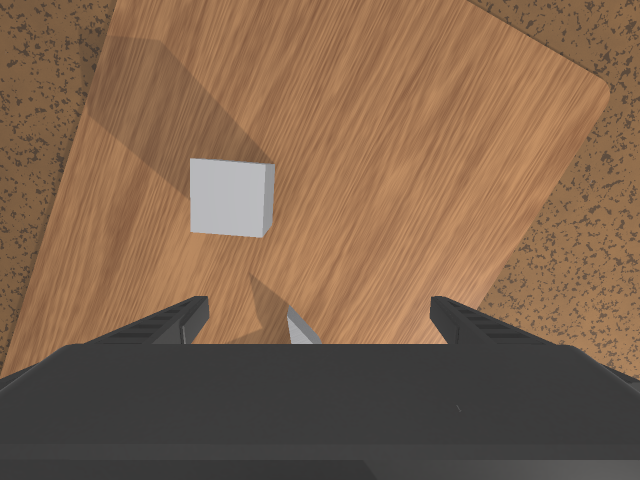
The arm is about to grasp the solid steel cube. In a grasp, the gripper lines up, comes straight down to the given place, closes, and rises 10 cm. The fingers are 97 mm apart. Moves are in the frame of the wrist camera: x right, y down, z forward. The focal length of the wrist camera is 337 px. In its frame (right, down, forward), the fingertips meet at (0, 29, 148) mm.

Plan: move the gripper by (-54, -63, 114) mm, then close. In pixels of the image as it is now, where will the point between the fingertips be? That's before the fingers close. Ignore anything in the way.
(249, 196)

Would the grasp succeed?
Yes

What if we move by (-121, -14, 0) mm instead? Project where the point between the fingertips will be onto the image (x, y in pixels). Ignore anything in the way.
(44, 275)

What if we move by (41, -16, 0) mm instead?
(412, 270)

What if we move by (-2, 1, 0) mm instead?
(314, 309)

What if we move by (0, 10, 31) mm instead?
(319, 314)

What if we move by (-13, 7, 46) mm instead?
(297, 303)

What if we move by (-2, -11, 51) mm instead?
(316, 270)

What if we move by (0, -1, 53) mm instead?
(319, 287)

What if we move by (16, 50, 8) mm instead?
(354, 412)
